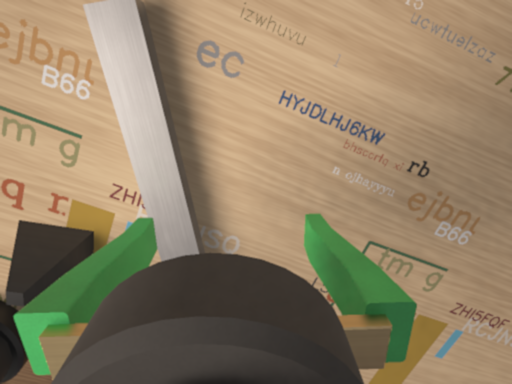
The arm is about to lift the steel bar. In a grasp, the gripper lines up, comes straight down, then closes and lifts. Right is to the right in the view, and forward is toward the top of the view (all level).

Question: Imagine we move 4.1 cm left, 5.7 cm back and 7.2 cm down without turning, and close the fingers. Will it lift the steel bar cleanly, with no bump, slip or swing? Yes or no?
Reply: No
